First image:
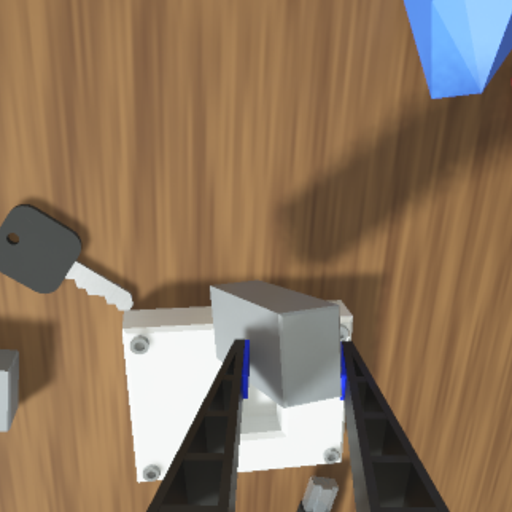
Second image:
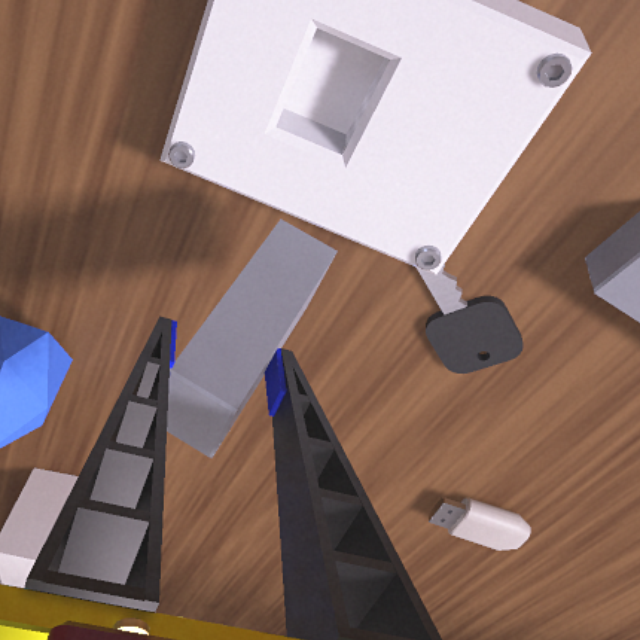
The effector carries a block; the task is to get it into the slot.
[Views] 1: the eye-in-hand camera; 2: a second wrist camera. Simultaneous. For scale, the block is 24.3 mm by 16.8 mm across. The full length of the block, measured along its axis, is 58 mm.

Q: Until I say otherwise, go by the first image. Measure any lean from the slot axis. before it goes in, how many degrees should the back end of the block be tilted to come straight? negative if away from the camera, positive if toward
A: -8°

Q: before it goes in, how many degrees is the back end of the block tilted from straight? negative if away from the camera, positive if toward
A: +8°

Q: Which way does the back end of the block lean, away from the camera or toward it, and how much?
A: Toward the camera, 8 degrees.

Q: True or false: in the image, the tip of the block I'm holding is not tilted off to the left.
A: False

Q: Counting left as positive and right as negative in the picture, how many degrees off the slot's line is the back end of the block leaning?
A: -15°

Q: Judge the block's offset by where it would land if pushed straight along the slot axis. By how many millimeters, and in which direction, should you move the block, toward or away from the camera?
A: 42.1 mm away from the camera

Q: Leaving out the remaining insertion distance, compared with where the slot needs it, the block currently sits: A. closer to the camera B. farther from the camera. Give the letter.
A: A
